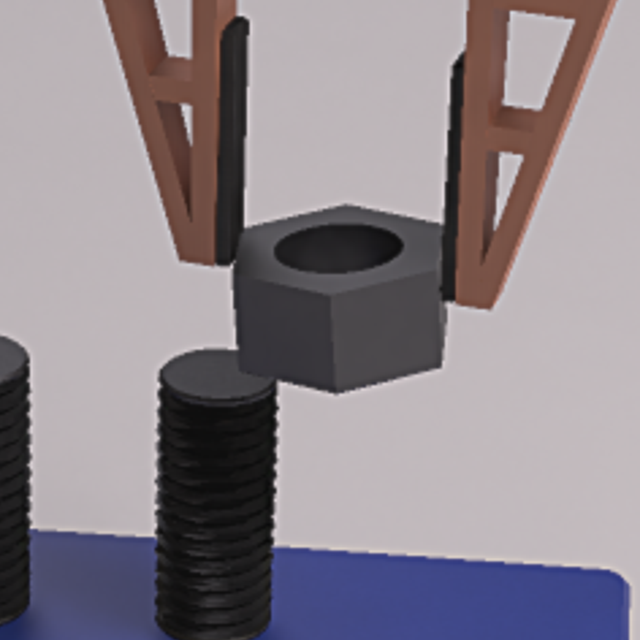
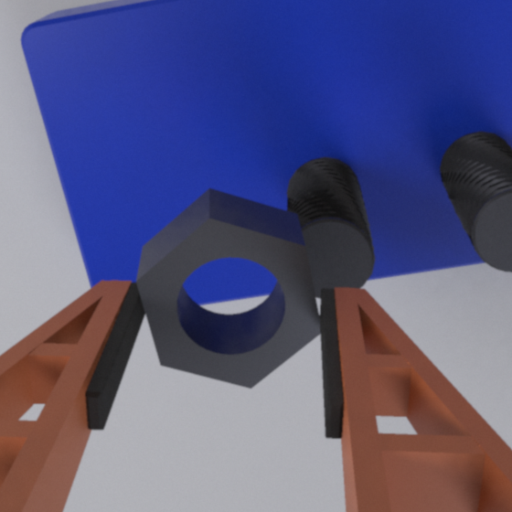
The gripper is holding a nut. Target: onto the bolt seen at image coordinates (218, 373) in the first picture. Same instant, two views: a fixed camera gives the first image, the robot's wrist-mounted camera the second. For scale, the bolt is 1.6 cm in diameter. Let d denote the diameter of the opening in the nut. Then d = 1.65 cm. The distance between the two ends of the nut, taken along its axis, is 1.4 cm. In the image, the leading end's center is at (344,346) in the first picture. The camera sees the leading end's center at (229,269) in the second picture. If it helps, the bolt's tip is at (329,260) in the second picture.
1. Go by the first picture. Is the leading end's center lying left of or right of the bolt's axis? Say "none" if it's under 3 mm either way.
right
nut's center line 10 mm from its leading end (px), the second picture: (230,296)
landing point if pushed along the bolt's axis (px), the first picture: (342,396)
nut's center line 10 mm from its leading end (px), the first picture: (340,274)
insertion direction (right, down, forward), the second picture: [0.04, -0.38, 0.92]

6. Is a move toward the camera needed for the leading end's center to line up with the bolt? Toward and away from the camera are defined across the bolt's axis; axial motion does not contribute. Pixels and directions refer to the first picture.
no

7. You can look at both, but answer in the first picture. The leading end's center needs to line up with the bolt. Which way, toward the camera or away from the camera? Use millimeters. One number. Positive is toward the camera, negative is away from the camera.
-6
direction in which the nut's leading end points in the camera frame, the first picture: [0.02, 0.90, 0.43]

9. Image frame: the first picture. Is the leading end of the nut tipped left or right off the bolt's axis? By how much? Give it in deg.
right, 5°

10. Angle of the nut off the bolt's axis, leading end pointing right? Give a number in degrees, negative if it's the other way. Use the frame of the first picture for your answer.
5
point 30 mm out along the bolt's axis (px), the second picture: (336,345)

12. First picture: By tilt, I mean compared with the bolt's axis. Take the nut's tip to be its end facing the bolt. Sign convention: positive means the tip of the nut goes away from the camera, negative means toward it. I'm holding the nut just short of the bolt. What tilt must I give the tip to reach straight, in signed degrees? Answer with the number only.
2

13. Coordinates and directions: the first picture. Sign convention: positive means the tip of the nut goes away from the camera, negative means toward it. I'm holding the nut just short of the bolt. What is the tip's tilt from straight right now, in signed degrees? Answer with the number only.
-2
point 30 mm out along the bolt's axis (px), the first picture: (223,159)
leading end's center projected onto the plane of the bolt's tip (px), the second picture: (232,253)

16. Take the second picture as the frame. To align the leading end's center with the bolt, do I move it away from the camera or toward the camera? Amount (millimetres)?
away, 1 mm
